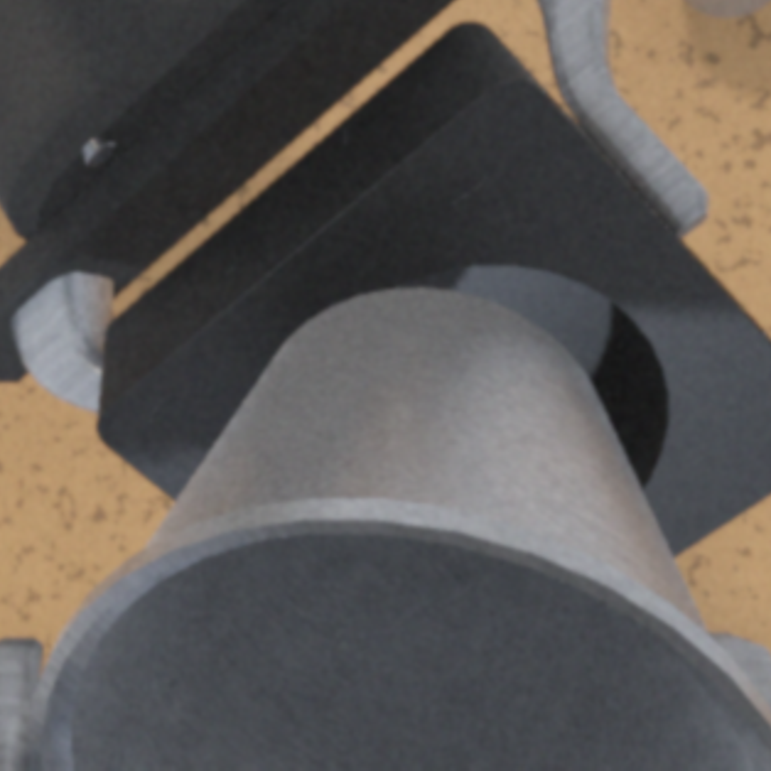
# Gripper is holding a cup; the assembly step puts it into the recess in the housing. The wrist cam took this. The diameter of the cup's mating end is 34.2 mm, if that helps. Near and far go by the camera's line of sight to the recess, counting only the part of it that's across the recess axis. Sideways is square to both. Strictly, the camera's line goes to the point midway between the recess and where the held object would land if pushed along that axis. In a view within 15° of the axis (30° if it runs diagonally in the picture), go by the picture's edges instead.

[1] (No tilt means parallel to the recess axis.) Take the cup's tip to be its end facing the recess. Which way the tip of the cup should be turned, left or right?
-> It should be turned to the left.

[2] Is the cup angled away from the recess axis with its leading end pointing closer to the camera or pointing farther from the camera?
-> Farther

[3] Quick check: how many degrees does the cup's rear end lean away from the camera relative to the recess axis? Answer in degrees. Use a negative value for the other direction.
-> -7

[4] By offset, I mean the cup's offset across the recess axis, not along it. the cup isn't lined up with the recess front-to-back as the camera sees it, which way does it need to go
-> back, away from the camera

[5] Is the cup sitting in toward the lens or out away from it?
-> in

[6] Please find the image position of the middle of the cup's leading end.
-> [425, 441]

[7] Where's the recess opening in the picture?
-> [472, 436]

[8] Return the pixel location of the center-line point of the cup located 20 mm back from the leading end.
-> [413, 577]

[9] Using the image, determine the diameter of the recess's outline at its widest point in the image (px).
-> 394

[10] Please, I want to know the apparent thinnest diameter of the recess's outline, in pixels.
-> 312

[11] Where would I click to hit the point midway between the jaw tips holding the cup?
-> [363, 656]

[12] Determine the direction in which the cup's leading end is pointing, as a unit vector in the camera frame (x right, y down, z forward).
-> [0.24, -0.38, 0.89]

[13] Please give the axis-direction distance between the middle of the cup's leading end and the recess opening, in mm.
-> 15.4

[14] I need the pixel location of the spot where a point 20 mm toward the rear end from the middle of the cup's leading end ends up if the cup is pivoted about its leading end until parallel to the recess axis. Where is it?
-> [471, 587]

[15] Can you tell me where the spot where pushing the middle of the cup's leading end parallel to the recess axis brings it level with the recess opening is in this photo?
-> [398, 356]
